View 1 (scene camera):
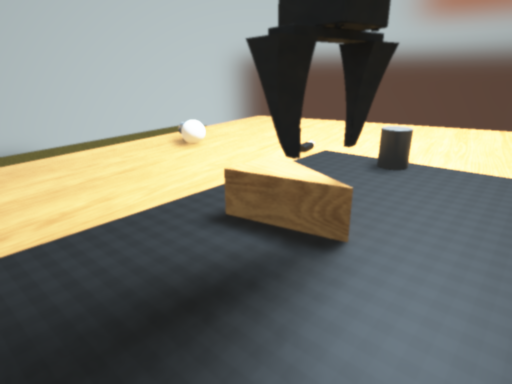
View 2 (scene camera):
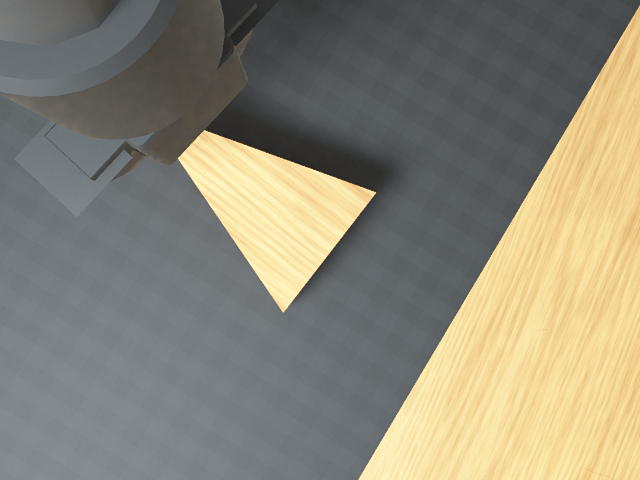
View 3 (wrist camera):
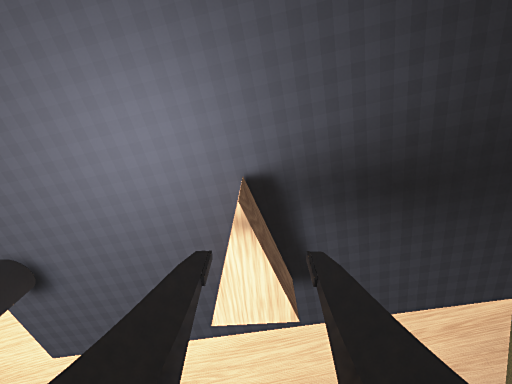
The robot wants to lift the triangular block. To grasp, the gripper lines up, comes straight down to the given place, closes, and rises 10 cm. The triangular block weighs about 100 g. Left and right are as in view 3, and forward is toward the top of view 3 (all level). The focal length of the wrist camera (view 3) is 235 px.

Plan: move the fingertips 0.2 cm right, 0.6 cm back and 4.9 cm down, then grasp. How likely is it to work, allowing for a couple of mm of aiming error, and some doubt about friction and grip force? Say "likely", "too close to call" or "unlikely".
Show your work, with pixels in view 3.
Open fingertips: (227, 217) and (296, 218)
Their height above the table: 2.1 cm
Way in: clear.
The fingers overlap it by 2.4 cm from their tips.
Width at the pads: 1.6 cm
Once gripped, the pads press on it about 20° from head-on.
Weight: about 100 g
Center of mass: (251, 268), 4.8 cm horizontally from the middle of where it's gripped
The pads can hold that.
Answer: likely

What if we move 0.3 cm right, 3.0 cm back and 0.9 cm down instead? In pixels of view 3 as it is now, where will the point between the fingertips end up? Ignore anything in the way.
(264, 282)

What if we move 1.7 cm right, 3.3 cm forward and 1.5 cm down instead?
(291, 187)

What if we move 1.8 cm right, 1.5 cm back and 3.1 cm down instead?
(285, 242)

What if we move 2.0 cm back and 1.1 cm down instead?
(258, 267)
